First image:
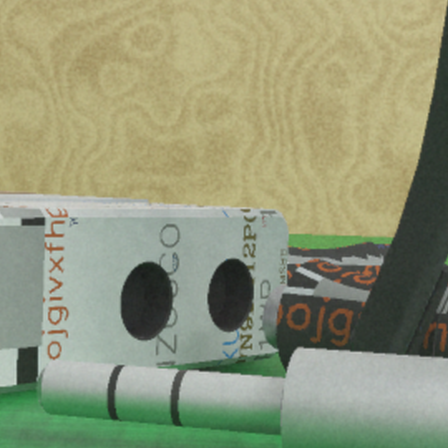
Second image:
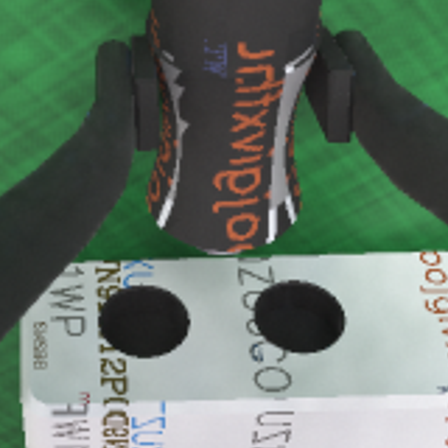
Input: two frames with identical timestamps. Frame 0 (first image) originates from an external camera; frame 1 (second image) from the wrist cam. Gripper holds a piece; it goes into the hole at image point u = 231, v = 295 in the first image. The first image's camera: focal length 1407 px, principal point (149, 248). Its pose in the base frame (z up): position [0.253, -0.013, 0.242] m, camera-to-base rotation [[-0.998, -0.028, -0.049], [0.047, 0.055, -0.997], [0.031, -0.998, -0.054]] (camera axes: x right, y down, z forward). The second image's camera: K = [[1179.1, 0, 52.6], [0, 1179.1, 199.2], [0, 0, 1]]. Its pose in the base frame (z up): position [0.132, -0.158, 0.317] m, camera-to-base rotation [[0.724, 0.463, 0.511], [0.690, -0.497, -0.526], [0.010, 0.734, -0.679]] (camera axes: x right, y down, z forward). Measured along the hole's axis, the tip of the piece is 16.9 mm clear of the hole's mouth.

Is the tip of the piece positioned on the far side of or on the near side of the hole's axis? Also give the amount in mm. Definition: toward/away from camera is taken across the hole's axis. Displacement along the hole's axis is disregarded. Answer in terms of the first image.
9.0 mm to the near side
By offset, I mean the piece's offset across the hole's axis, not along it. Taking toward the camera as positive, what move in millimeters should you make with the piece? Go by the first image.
-9.0 mm
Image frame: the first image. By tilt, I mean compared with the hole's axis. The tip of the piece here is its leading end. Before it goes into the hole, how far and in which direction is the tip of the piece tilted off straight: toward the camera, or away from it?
2° toward the camera
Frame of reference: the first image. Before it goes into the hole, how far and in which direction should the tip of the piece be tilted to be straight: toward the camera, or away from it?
2° away from the camera
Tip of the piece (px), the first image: (280, 316)
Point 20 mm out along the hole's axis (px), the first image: (333, 305)
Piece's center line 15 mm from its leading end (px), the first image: (366, 329)
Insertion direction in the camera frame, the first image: [-0.75, -0.06, 0.66]
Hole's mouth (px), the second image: (144, 320)
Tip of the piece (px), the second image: (221, 226)
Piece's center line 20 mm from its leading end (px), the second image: (228, 103)
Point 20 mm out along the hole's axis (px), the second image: (147, 220)
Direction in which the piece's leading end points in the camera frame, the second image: [0.06, 0.70, 0.71]
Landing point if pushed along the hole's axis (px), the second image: (212, 310)
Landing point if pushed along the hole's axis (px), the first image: (194, 306)
